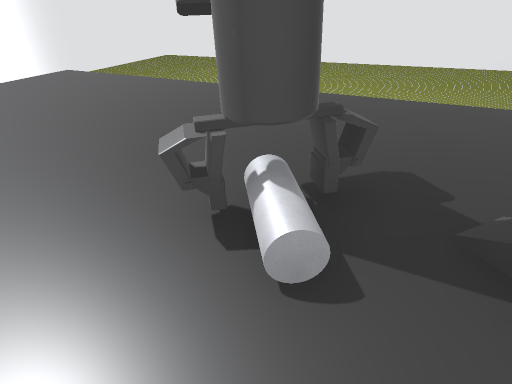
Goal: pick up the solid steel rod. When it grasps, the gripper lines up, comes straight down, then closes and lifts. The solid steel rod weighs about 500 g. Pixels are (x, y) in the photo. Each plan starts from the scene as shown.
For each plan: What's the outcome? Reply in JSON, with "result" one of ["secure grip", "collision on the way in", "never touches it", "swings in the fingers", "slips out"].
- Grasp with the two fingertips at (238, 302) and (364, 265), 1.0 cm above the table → {"result": "slips out"}
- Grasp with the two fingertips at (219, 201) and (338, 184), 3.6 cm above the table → {"result": "never touches it"}
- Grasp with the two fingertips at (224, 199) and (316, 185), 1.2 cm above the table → {"result": "secure grip"}
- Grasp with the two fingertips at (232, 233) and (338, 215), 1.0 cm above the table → {"result": "secure grip"}
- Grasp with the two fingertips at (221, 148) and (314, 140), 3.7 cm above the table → {"result": "never touches it"}
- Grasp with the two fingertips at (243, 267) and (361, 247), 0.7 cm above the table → {"result": "secure grip"}
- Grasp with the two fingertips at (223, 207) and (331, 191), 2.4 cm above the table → {"result": "slips out"}
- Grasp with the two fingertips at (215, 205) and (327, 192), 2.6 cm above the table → {"result": "slips out"}
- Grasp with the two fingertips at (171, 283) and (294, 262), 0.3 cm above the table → {"result": "collision on the way in"}
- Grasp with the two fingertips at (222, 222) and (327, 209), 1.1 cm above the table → {"result": "secure grip"}
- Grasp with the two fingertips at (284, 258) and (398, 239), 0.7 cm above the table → {"result": "collision on the way in"}
